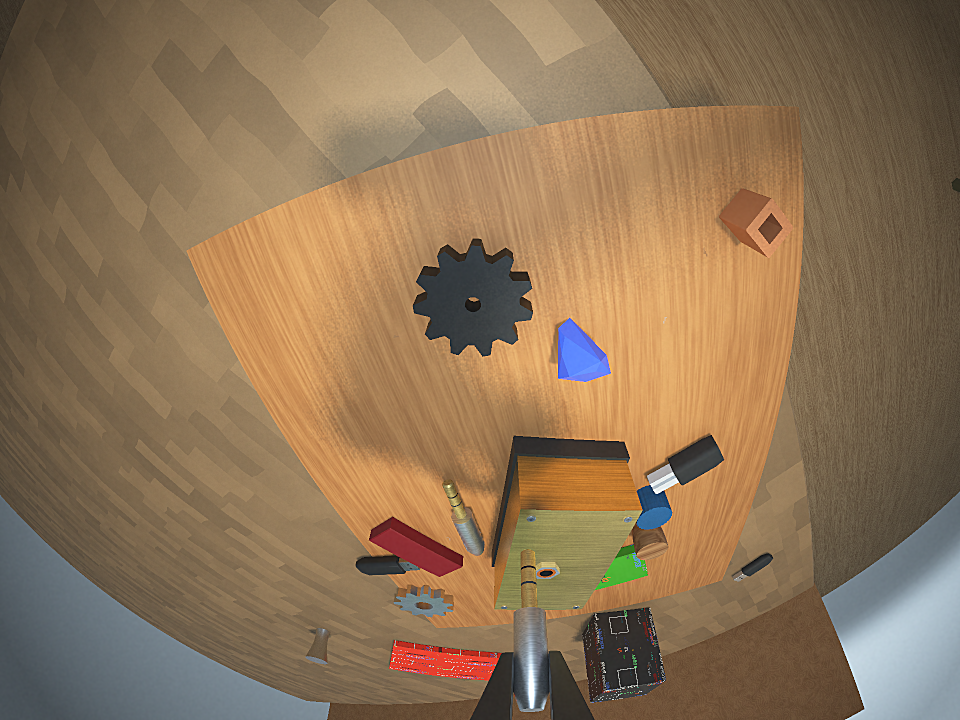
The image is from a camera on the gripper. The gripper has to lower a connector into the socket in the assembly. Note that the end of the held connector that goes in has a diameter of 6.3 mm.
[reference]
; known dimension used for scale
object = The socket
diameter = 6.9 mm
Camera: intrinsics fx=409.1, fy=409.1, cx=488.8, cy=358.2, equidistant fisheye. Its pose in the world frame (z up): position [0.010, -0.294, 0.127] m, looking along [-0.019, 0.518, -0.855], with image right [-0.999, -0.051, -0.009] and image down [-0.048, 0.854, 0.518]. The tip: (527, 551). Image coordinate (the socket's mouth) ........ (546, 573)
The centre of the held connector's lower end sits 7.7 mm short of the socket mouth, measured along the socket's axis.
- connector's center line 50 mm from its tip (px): (530, 659)
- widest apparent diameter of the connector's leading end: 10 px
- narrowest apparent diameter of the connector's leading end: 5 px
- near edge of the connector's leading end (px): (527, 549)
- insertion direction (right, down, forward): [0.01, -0.52, 0.86]
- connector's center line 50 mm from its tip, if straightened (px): (533, 659)
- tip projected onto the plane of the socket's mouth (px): (526, 537)

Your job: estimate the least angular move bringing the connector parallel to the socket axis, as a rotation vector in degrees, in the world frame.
[0, -1, 0]

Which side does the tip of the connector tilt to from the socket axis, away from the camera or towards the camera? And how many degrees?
away, 0.5 deg

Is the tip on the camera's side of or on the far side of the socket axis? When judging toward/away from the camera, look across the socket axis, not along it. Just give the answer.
camera's side

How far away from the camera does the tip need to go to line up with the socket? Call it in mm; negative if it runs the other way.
36.1

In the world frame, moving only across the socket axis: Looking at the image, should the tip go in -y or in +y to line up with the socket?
+y

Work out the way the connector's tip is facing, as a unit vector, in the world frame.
[-0.02, 0.00, -1.00]

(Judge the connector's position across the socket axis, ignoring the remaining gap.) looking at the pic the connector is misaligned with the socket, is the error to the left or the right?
to the left

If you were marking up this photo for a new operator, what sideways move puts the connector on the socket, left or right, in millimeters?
Right, 7.9 mm

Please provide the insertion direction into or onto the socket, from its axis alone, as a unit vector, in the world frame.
[0.00, 0.00, -1.00]

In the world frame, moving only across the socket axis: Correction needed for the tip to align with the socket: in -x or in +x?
-x

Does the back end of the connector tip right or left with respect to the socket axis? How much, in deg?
left, 1.1 deg
